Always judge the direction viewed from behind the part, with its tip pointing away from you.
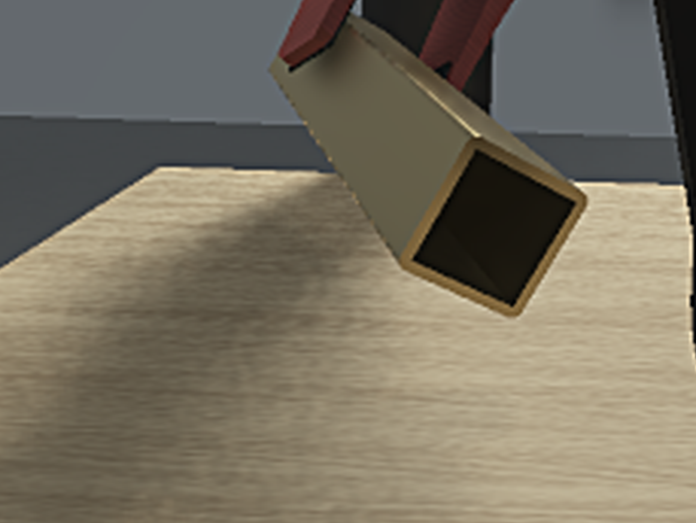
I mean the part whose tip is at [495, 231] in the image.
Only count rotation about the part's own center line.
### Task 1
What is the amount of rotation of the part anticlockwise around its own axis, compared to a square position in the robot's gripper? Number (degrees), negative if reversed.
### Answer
-12.1
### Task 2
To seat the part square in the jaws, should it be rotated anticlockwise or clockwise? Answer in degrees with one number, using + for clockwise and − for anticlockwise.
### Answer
-12.1
